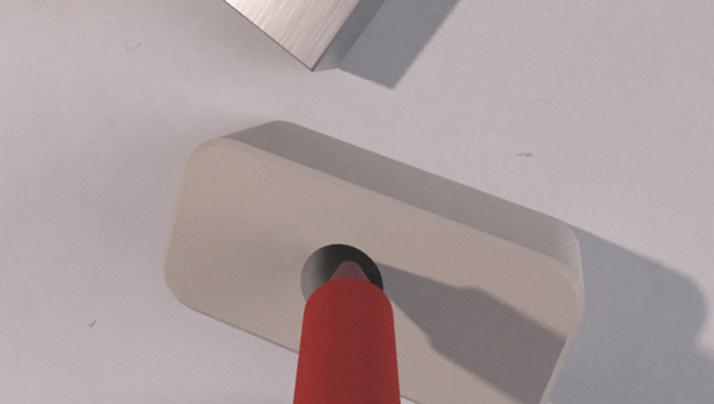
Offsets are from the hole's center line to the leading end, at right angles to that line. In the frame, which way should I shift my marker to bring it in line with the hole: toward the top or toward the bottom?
bottom

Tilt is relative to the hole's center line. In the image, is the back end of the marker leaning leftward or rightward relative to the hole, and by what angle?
Rightward, 14°

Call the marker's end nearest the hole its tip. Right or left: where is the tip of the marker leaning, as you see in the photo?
left

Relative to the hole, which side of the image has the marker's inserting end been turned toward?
Left

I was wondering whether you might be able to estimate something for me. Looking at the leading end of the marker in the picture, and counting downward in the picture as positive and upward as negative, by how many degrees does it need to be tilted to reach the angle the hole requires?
+11°

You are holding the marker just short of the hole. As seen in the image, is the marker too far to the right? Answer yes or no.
Yes

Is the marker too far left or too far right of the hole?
right

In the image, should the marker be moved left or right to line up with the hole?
Left
